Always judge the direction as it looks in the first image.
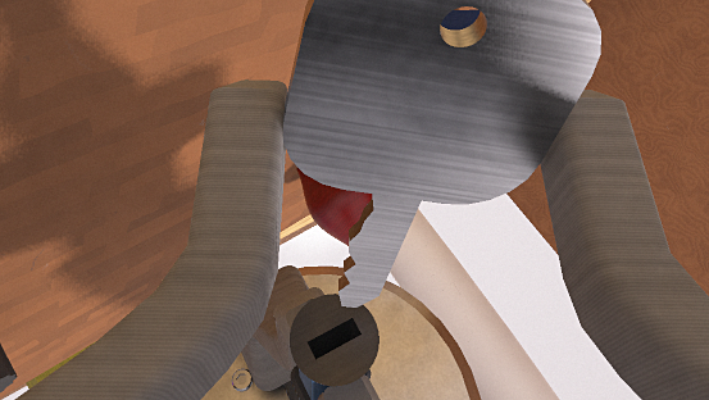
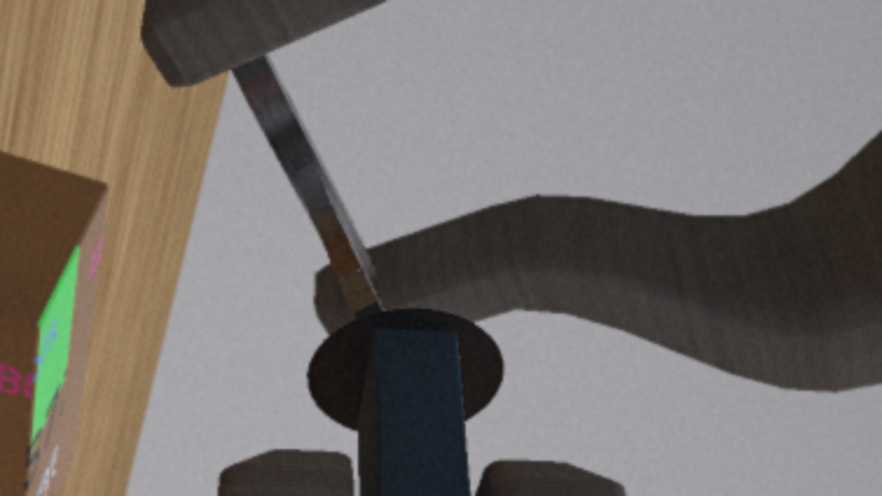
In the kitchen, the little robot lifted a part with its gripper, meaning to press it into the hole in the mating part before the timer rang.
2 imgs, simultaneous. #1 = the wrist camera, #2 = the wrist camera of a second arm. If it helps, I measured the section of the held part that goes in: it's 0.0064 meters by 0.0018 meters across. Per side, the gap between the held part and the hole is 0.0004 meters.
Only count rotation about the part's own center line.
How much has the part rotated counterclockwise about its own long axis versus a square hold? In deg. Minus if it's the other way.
1
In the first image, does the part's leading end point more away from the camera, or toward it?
away
